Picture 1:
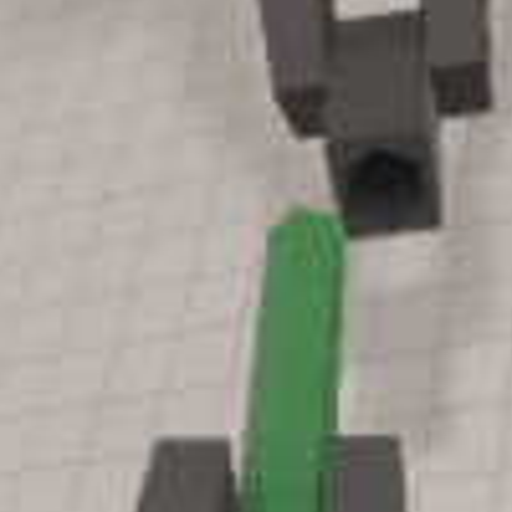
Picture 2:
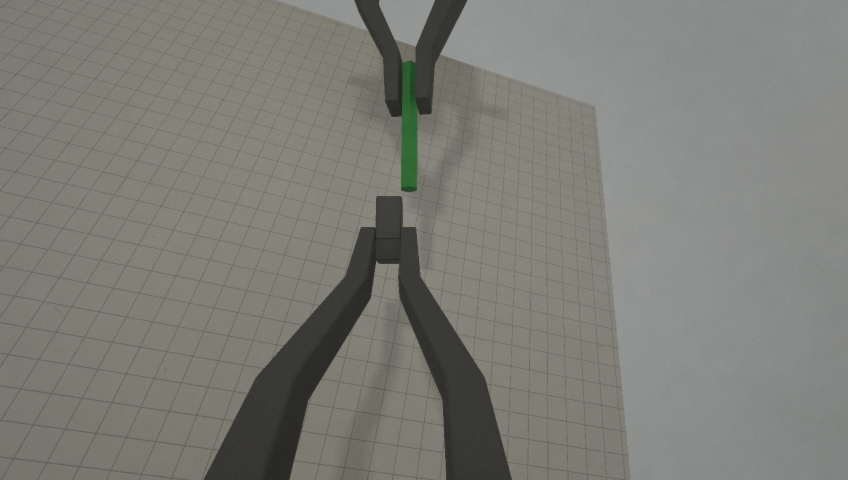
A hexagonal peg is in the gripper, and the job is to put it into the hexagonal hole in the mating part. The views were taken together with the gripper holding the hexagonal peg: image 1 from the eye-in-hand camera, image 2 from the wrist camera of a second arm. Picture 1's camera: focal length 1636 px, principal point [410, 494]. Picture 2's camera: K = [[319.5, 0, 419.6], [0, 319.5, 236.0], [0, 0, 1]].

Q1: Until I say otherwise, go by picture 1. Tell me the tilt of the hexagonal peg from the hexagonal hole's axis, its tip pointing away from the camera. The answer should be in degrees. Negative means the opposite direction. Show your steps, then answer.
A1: Tip at [307, 238]
30 mm back along its center line: [292, 410]
If it were straight, that would be at [292, 410]
The difference has a component of 0.0 px away from the camera
At about 7.78 px/mm, that's 0.0 / 7.78 = 0.0 mm
Its rear end leans asin(0.0 / 30) = 0° that way
Answer: 0

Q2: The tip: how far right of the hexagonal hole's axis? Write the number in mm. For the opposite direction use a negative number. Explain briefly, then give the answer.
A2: Tip at [307, 238], hexagonal hole at [384, 186]
Gap along the axis ≈ 6.2 mm
Pushed straight in, it lands at [309, 208]
Its miss has a component of 73.3 px left
Scale that way ≈ 8.77 px/mm
Offset = 73.3 / 8.77 = 8.4 mm
Answer: -8.4

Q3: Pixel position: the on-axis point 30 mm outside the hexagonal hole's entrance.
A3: [380, 349]

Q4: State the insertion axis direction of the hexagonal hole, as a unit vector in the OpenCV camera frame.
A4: [0.00, -0.68, 0.73]

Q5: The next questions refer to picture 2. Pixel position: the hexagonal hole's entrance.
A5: [390, 200]

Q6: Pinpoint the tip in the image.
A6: [408, 189]

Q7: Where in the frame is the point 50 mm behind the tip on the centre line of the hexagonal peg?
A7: [409, 98]

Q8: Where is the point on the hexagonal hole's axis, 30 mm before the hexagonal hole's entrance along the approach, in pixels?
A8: [391, 143]

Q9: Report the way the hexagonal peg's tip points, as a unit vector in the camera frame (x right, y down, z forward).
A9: [0.00, 0.98, -0.21]

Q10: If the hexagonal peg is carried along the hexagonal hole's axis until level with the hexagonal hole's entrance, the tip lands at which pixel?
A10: [408, 201]
